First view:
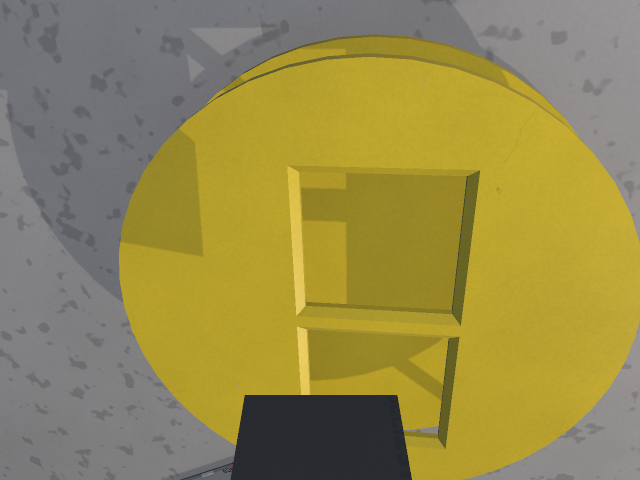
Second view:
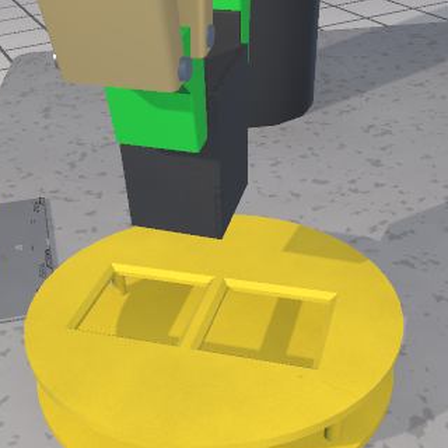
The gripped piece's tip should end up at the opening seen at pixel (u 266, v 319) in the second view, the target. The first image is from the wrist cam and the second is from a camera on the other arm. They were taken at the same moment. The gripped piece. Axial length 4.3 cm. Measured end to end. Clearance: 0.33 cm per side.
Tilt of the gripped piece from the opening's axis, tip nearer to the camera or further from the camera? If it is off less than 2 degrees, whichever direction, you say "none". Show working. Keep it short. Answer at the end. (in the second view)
Tip at x=191, y=204
10 mm back along its center line: x=189, y=176
If it were straight, that would be at x=189, y=173
The difference has a component of 2.1 px nearer to the camera
At about 1.57 px/mm, that's 2.1 / 1.57 = 1.3 mm
Its tail end leans asin(1.3 / 10) = 7° that way, so its tip points further from the camera
Answer: Further

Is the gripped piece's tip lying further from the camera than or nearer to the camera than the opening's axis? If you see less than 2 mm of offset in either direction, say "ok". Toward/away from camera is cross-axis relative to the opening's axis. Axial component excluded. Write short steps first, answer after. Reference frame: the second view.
The second view: tip at x=191, y=204, opening at x=266, y=319
The first view: tip at x=321, y=448, opening at x=379, y=250
Let g be the gap along the axis, d the offset away from the second view's camera, and s the offset to the right in the second view
s ≈ -22.3 mm
In the second view it looks 33.5 mm out along the axis: 0.79 g + 0.61 d + 0.04 s = 33.5
In the first view it looks -7.9 mm across the axis (right is positive): -0.95 d - 0.31 s = -7.9
Solving: g = 31.5 mm, d = 15.6 mm
Answer: Further

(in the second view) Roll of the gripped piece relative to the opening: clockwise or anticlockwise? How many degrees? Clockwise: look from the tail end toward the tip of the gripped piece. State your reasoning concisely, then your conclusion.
Across its tip, its midline runs from x=148, y=198 to x=235, y=211
Matched to the opening, that would run from x=148, y=199 to x=235, y=210
So it's rolled about 1° clockwise
Answer: Clockwise, 1 degree
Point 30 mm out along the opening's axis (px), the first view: x=371, y=341
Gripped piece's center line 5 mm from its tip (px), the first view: x=321, y=470
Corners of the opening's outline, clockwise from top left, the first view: x=297, y=174, x=468, y=179, x=452, y=318, x=304, y=309
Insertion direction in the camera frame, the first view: [0.13, -0.50, 0.86]
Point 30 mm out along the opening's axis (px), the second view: x=269, y=234
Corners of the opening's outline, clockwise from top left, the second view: x=227, y=281, x=330, y=295, x=312, y=364, x=197, y=345
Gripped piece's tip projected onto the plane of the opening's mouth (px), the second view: x=195, y=291
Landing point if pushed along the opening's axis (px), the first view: x=338, y=341

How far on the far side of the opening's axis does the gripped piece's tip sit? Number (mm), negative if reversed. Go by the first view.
26.3

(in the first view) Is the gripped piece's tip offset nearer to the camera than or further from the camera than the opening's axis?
Further
